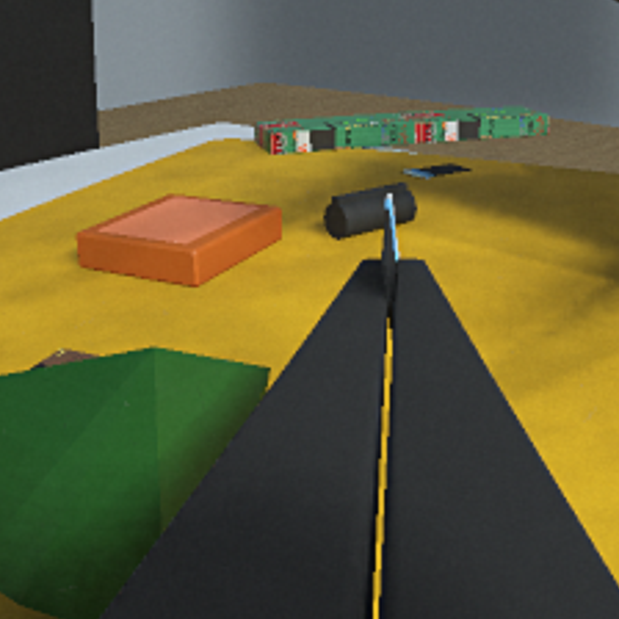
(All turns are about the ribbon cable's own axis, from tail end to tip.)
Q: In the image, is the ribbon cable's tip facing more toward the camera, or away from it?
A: Away
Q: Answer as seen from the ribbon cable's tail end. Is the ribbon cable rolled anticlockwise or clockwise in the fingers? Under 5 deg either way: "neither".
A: Anticlockwise
